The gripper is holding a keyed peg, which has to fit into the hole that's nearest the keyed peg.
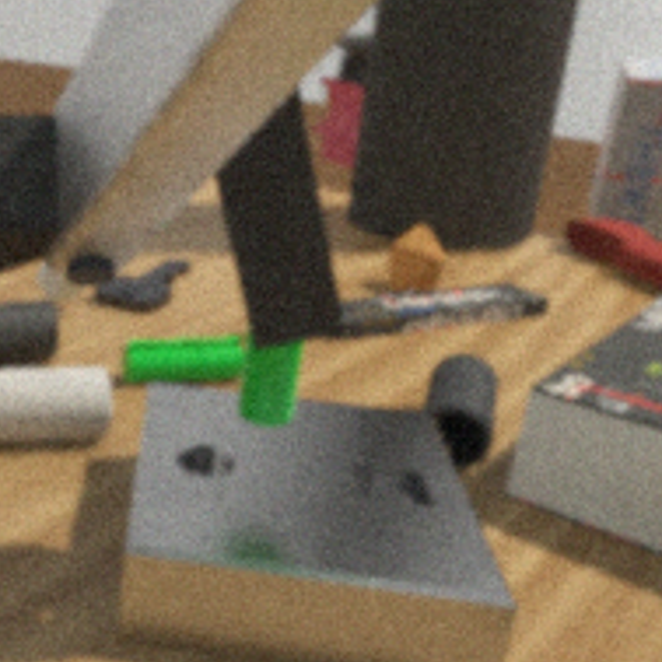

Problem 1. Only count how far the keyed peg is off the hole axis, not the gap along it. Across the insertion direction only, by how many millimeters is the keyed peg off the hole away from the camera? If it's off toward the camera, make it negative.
-2.3 mm
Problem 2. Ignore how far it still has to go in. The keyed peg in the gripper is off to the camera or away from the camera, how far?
To the camera, 2.3 mm.
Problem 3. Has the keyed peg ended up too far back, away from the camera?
No
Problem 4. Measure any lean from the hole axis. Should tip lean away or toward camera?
toward
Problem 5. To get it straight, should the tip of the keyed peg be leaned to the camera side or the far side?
Lean it 10° to the camera side.
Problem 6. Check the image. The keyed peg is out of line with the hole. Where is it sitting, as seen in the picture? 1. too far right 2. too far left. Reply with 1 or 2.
1
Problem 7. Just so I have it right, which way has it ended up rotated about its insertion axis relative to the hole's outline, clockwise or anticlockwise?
Clockwise
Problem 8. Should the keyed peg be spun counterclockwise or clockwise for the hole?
Counterclockwise
